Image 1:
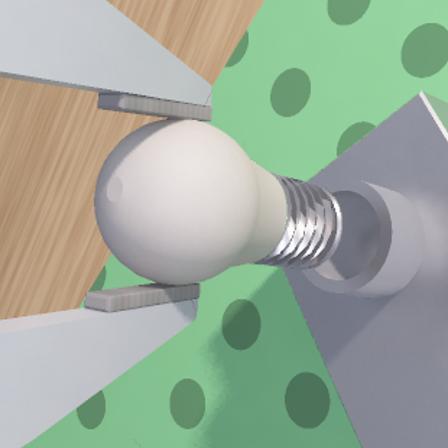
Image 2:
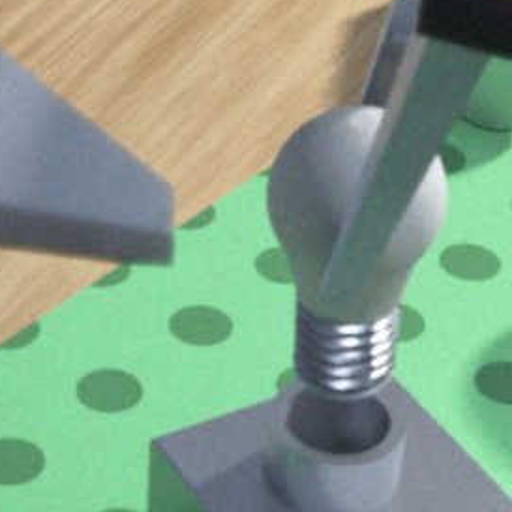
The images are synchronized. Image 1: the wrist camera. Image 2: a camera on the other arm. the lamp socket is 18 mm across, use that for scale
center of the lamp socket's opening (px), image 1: (340, 235)
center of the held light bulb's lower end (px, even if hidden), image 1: (308, 226)
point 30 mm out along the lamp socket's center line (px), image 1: (244, 213)
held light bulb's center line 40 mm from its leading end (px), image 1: (154, 196)
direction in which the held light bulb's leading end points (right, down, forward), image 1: [0.72, 0.16, 0.68]
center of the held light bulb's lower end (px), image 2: (343, 368)
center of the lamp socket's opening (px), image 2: (337, 418)
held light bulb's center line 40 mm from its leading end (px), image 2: (358, 168)
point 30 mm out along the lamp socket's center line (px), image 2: (355, 276)
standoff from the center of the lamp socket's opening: 0.011 m
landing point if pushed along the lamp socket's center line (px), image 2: (336, 417)
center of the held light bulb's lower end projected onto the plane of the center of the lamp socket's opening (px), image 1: (340, 234)
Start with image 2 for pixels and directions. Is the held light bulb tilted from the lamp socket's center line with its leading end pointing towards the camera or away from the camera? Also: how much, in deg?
away, 1°
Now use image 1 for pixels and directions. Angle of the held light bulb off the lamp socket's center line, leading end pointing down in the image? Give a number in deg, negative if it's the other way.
-1
